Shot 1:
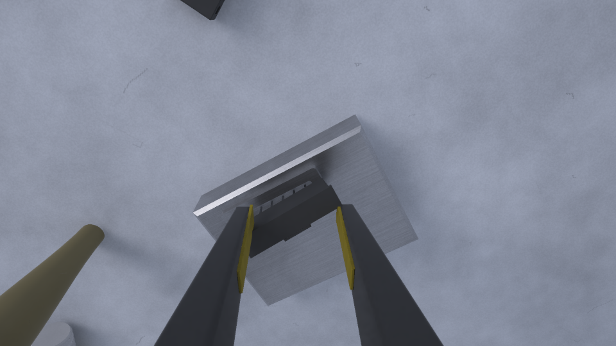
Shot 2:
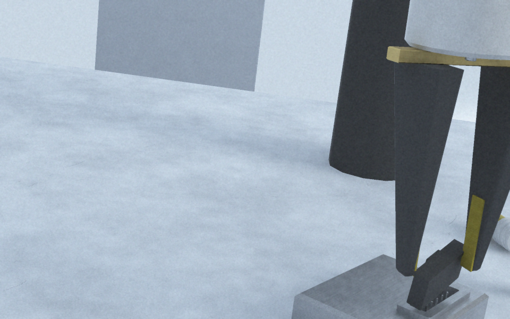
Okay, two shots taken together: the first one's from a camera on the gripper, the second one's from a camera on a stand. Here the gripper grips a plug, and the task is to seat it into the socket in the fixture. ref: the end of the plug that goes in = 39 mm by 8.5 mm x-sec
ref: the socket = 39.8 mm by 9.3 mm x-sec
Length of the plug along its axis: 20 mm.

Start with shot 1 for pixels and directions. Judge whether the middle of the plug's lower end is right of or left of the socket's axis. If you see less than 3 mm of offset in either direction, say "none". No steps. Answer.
Right
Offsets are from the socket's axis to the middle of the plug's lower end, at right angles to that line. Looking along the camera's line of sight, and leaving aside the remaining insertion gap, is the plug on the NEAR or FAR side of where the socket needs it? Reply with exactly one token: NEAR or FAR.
NEAR
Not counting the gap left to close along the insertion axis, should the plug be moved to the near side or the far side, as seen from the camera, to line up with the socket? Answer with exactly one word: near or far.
far
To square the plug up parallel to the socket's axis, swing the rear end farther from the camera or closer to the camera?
Farther
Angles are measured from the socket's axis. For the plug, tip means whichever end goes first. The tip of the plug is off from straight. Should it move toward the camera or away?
toward
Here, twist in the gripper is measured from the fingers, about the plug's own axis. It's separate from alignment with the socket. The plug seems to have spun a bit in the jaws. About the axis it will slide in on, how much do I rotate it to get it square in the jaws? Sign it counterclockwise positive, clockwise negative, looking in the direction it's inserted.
-28.5°
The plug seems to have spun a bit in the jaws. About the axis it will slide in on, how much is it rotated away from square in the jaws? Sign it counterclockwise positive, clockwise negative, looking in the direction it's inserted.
28.5°
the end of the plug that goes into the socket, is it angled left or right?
left
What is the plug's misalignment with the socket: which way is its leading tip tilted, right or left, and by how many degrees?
Left, 4.1 degrees
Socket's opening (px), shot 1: [276, 207]
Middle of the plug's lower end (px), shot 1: [287, 208]
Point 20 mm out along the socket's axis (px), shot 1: [274, 232]
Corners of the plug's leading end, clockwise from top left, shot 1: [243, 222], [321, 177], [330, 193], [253, 238]
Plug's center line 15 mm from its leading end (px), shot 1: [290, 218]
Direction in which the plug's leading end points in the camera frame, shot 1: [-0.12, -0.18, 0.98]
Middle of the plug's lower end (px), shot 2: [433, 289]
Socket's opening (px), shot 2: [435, 297]
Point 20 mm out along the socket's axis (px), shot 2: [442, 261]
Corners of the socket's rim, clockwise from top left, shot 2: [408, 305], [444, 284], [459, 290], [425, 311]
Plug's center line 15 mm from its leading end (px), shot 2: [440, 266]
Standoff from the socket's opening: 6.5 mm
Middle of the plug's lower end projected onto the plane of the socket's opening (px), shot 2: [430, 301]
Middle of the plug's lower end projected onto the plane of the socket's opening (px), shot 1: [287, 200]
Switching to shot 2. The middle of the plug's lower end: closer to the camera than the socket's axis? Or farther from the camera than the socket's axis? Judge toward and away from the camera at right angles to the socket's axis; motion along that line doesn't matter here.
Closer
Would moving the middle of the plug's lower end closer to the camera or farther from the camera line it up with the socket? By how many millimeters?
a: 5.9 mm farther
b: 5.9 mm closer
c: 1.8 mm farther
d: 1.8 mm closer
a
